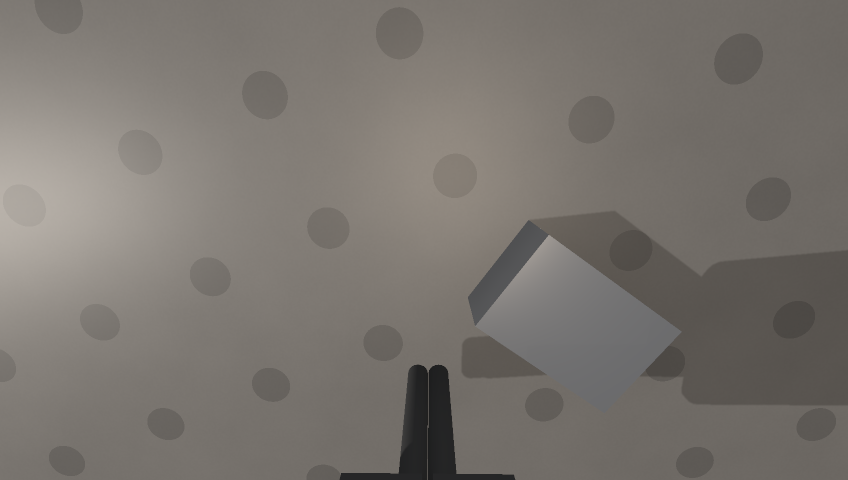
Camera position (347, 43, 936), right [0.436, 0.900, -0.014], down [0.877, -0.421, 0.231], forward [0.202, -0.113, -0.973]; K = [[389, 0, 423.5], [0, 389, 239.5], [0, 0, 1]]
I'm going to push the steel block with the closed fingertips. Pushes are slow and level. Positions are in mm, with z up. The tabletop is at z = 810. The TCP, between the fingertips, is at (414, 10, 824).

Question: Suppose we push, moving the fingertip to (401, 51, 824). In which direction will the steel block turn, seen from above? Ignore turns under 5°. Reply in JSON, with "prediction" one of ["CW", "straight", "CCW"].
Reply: {"prediction": "CW"}

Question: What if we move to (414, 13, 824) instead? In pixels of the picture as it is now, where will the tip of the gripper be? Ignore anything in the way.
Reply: (438, 381)
